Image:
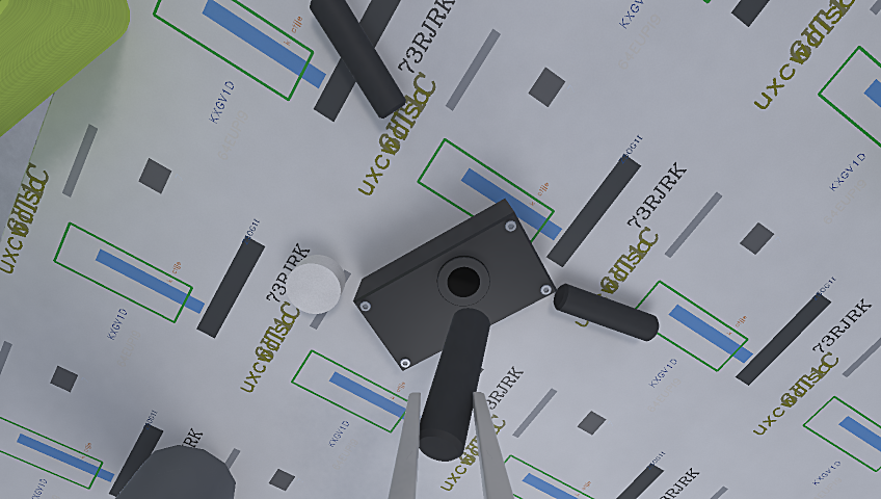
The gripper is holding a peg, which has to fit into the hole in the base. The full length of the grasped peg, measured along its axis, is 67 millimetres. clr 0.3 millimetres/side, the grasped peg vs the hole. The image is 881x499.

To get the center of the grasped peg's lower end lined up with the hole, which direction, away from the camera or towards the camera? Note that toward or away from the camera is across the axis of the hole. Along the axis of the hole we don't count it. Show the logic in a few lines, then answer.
Tip at (471, 320), hole at (463, 282)
Gap along the axis ≈ 43.5 mm
Pushed straight in, it lands at (465, 284)
Its miss has a component of 2.1 px away from the camera
Scale that way ≈ 1.64 px/mm
Offset = 2.1 / 1.64 = 1.3 mm
So: towards
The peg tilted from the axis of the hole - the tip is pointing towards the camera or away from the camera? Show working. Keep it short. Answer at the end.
Tip at (471, 320)
50 mm back along its center line: (448, 408)
If it were straight, that would be at (482, 383)
The difference has a component of 25.4 px away from the camera
At about 2.25 px/mm, that's 25.4 / 2.25 = 11.3 mm
Its rear end leans asin(11.3 / 50) = 13° that way, so its tip points towards the camera
So: towards
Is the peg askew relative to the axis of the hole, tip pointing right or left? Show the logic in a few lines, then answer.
Tip at (471, 320)
50 mm back along its center line: (448, 408)
If it were straight, that would be at (482, 383)
The difference has a component of 37.7 px left
At about 2.66 px/mm, that's 37.7 / 2.66 = 14.2 mm
Its rear end leans asin(14.2 / 50) = 16° that way, so its tip points right
So: right
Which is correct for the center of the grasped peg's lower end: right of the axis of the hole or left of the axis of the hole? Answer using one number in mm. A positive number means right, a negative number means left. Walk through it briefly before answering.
Tip at (471, 320), hole at (463, 282)
Gap along the axis ≈ 43.5 mm
Pushed straight in, it lands at (465, 284)
Its miss has a component of 1.9 px right
Scale that way ≈ 1.78 px/mm
Offset = 1.9 / 1.78 = 1.1 mm
So: 1.1
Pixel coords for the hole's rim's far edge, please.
(466, 297)
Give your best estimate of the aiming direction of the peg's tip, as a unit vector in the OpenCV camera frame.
[0.23, -0.55, 0.80]
